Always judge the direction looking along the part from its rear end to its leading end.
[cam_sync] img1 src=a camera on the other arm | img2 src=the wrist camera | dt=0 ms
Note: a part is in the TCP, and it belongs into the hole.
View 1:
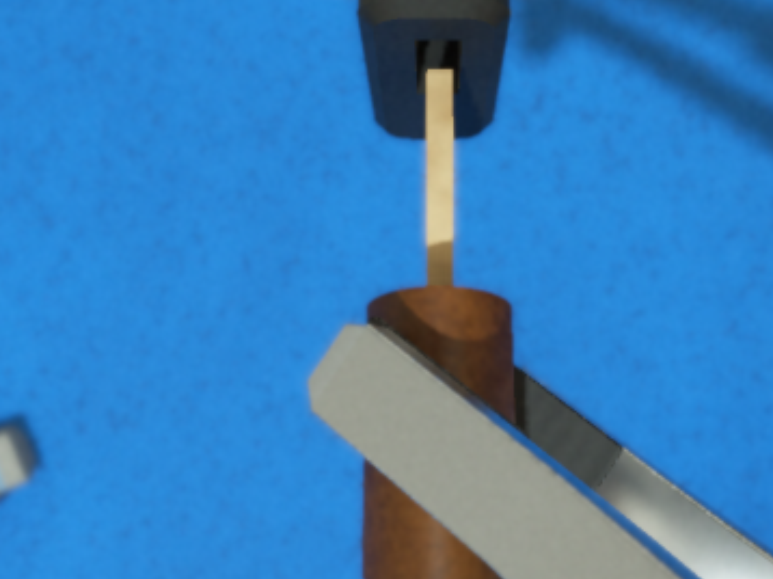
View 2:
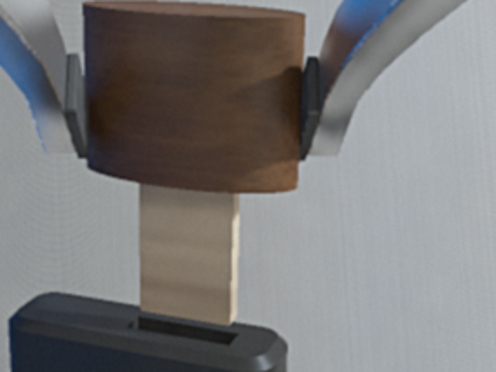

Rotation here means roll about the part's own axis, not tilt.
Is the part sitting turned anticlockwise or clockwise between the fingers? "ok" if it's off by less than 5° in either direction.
clockwise

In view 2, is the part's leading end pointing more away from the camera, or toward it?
away
